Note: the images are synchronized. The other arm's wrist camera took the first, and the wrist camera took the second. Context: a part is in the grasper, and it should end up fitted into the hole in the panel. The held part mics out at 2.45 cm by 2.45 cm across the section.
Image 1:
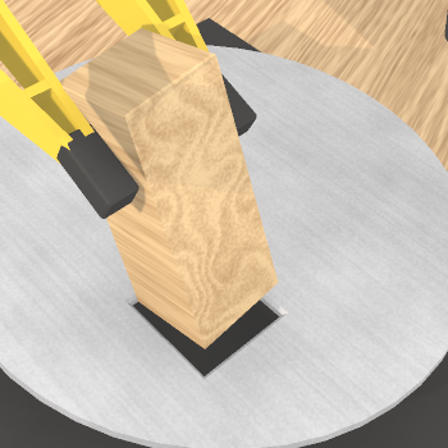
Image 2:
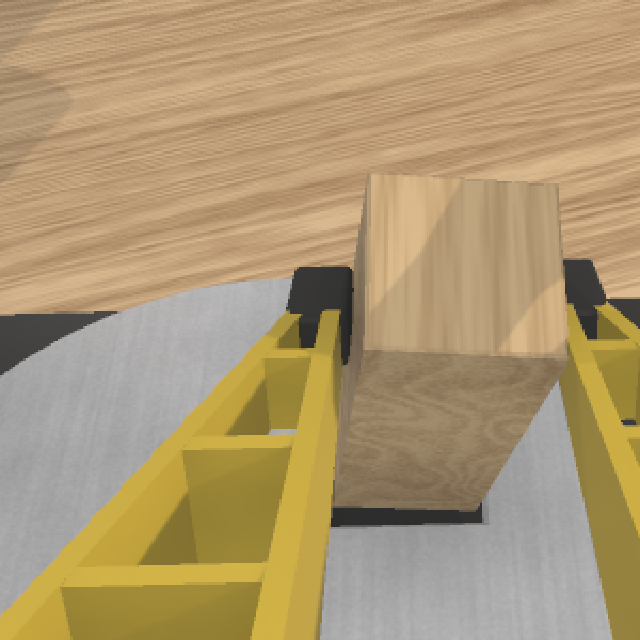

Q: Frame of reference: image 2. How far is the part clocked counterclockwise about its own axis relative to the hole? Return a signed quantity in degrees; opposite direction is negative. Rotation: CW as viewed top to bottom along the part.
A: 0

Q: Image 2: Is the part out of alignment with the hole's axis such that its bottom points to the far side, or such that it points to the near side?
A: Far side

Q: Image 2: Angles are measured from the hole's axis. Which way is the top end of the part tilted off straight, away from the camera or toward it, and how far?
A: Toward the camera, 17 degrees

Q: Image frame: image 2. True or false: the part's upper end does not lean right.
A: false
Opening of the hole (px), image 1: (206, 306)
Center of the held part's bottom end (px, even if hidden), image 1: (207, 293)
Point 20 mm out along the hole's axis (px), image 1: (212, 253)
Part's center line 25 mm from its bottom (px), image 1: (182, 216)
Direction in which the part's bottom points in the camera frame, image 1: [0.26, 0.83, 0.49]
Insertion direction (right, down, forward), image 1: [-0.03, 0.79, 0.61]
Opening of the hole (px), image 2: (405, 458)
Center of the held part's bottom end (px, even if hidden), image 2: (404, 441)
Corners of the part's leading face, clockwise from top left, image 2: (339, 376), (469, 382), (472, 508), (335, 504)
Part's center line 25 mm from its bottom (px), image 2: (423, 387)
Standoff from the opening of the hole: 5 mm
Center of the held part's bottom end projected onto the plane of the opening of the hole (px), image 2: (405, 458)
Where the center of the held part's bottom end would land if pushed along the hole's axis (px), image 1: (206, 306)
